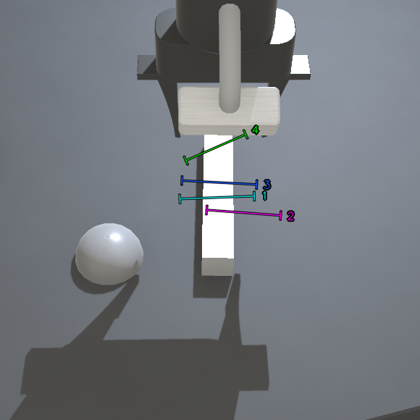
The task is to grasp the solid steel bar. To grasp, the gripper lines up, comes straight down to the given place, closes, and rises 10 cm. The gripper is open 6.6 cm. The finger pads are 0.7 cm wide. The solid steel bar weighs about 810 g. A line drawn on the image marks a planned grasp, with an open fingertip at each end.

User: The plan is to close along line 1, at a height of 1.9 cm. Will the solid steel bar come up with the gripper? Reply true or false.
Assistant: true
